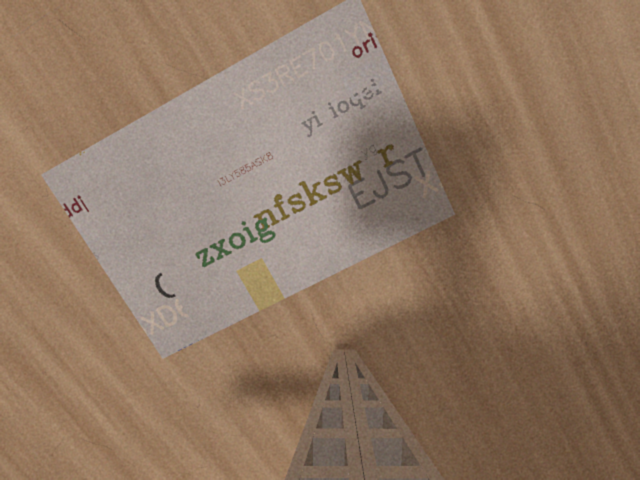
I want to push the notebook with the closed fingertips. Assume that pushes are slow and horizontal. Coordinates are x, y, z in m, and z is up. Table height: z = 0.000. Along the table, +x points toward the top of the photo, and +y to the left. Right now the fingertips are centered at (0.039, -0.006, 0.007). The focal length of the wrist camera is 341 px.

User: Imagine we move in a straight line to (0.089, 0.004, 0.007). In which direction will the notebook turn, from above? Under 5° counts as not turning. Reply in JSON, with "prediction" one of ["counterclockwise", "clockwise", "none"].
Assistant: {"prediction": "counterclockwise"}

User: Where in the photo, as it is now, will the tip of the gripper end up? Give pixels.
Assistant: (319, 234)

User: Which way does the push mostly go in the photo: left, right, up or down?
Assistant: up

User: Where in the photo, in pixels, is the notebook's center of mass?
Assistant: (253, 193)

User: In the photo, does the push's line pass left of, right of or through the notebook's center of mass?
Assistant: Right of it
